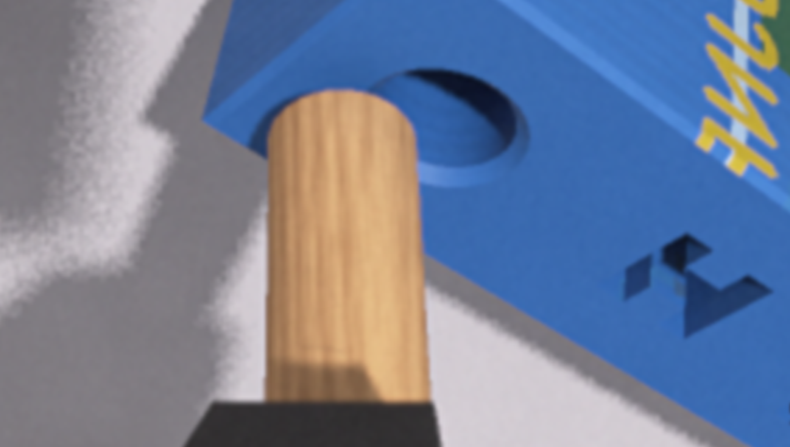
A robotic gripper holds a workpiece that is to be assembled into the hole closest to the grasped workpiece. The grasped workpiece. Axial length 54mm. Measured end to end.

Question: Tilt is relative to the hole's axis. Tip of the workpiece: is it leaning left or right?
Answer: Left.

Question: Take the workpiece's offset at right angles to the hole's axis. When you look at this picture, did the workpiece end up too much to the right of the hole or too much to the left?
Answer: left

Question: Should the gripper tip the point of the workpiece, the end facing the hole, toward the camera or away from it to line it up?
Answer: Toward the camera

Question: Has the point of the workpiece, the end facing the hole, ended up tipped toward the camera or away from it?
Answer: Away from it
